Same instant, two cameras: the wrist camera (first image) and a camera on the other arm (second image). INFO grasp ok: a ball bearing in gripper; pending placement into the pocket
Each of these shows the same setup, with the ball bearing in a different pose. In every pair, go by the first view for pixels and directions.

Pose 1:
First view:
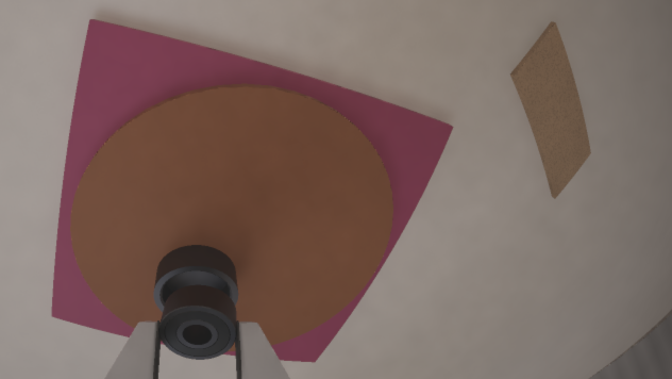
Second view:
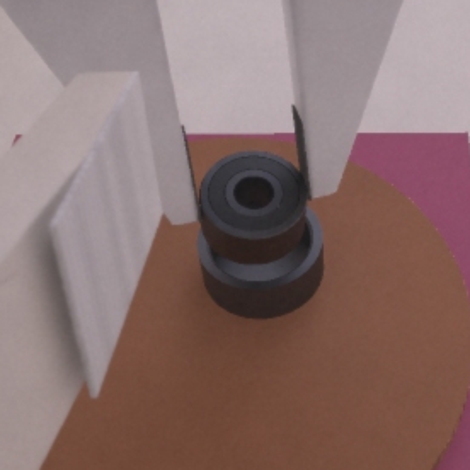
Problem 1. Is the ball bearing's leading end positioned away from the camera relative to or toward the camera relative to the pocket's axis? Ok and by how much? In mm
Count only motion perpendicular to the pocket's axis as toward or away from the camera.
Toward, 4 mm
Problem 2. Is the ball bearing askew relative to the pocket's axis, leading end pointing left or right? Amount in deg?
Right, 5°
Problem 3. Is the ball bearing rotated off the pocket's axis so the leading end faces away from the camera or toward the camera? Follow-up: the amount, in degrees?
Away, 7°
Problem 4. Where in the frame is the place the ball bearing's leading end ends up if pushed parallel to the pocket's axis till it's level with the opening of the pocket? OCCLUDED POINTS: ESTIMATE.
(200, 289)

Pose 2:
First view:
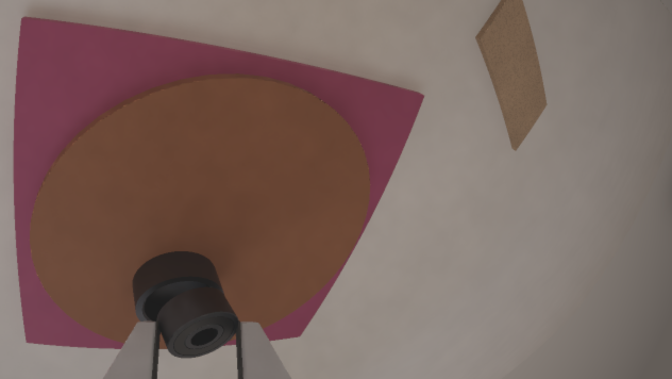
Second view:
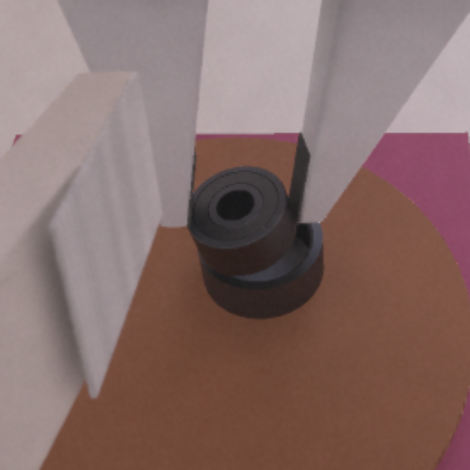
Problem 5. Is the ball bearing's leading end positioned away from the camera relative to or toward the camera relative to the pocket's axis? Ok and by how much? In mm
Toward, 1 mm
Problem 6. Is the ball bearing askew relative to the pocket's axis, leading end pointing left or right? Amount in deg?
Left, 9°
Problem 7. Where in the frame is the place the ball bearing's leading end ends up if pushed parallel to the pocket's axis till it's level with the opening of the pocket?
(189, 302)

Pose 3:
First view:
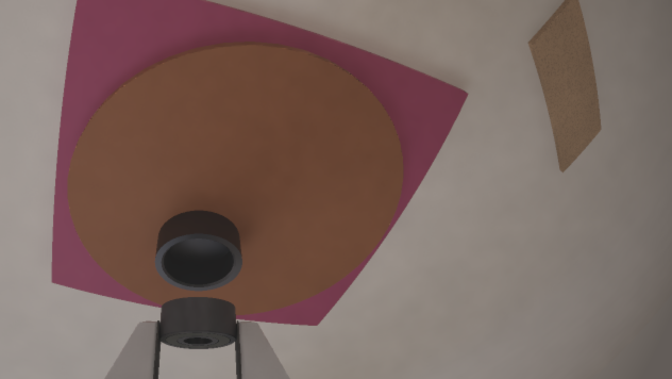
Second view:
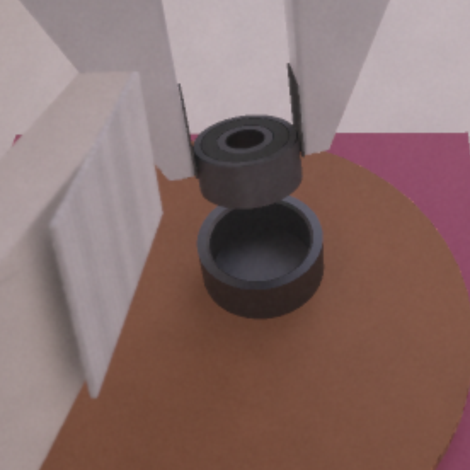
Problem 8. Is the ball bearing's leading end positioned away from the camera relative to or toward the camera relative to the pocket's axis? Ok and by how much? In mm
Away, 4 mm
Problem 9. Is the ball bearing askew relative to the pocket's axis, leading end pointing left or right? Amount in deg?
0°
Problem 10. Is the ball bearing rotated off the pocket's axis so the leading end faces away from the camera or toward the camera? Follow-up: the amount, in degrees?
Toward, 16°
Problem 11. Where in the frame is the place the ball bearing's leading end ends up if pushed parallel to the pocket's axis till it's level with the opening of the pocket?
(198, 271)

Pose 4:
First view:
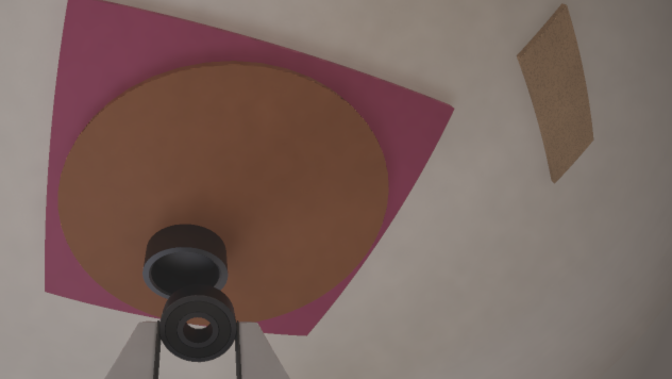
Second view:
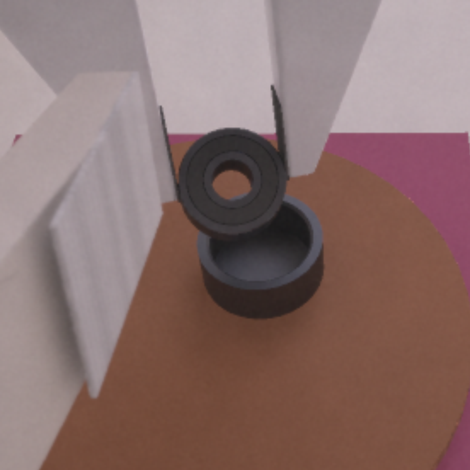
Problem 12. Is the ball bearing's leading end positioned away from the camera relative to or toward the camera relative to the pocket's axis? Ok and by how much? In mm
Away, 3 mm
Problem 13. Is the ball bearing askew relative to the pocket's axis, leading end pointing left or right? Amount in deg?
Right, 2°
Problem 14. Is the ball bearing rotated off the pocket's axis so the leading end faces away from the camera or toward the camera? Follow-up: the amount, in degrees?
Away, 31°
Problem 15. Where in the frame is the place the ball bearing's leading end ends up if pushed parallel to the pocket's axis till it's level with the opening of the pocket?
(198, 282)
